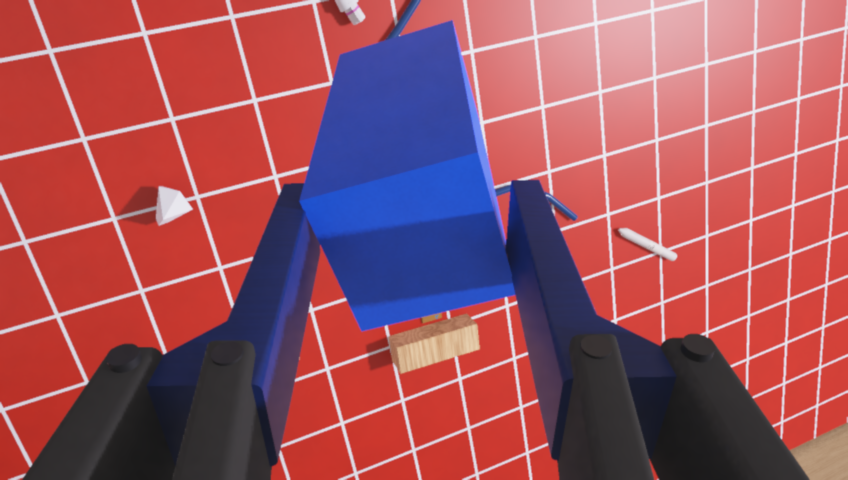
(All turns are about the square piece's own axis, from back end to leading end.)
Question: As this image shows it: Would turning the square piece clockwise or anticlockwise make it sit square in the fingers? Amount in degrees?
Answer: 16° clockwise

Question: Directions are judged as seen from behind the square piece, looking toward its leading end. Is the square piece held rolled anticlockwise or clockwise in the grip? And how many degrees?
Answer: 16° anticlockwise

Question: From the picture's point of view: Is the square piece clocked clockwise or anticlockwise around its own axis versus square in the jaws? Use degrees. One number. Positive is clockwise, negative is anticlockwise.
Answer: -16
